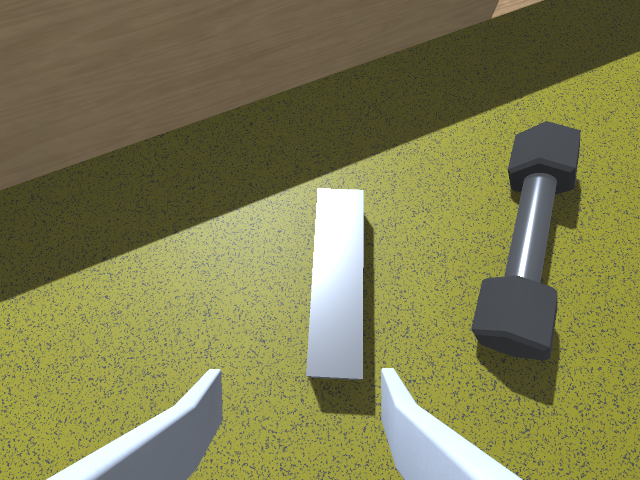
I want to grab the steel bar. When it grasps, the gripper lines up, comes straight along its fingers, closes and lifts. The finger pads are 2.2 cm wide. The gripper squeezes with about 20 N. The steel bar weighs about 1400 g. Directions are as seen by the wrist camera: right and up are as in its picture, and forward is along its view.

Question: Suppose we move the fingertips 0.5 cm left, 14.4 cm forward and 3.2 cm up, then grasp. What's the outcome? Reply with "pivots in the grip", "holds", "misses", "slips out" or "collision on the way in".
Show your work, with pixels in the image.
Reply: Open fingertips: (265, 277) and (343, 276)
Their height above the table: 1.3 cm
Way in: a finger hits the steel bar at (347, 296).
Answer: collision on the way in
